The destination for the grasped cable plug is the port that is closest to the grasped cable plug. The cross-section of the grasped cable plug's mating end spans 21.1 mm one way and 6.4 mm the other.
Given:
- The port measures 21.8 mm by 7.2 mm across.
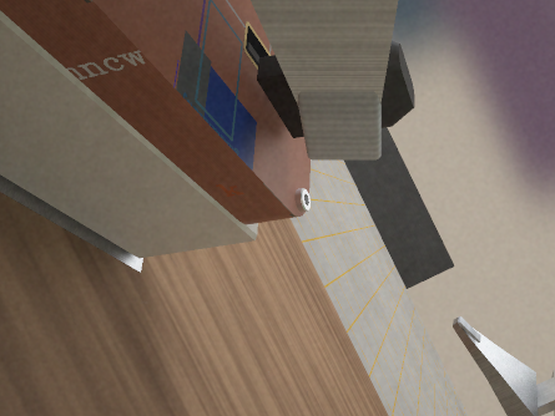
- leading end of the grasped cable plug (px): [276, 100]
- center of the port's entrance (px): [268, 68]
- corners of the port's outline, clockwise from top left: [247, 24], [289, 85], [287, 108], [245, 49]
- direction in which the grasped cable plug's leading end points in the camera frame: [-0.97, 0.12, 0.22]
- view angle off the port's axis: 68 degrees
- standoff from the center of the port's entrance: 0.0020 m
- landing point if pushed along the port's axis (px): [268, 102]
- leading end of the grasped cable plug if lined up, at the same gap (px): [276, 67]
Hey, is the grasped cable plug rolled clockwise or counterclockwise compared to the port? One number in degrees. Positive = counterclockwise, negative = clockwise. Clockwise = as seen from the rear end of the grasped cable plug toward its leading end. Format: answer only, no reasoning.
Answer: -3
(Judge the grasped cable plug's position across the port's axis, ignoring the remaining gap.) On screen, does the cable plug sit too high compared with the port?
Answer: No
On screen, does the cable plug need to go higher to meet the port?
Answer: Yes
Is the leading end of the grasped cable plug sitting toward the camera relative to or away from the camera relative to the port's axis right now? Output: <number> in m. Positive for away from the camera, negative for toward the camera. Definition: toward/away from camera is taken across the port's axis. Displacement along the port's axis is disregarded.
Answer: -0.0051
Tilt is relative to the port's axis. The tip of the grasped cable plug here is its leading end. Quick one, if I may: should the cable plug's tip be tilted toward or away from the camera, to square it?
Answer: Away
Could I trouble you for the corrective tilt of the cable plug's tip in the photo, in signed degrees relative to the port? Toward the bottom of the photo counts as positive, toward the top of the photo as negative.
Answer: +2°
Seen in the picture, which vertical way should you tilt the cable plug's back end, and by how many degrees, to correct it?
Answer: Up, 2°
